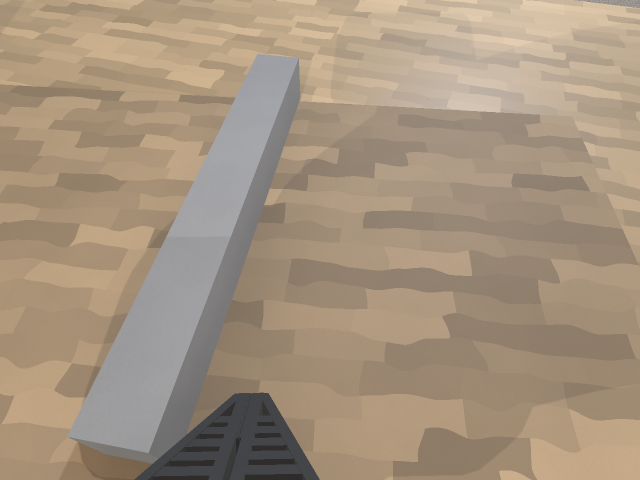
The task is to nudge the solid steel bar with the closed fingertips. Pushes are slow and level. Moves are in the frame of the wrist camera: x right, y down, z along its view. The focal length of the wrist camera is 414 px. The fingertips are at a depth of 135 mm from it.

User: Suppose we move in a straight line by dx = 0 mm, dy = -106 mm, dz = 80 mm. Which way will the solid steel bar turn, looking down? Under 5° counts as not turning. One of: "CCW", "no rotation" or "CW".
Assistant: no rotation

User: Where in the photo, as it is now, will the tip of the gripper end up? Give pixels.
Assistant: (277, 144)

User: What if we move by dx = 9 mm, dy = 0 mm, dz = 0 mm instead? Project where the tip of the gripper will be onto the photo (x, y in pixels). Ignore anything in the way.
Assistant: (281, 414)
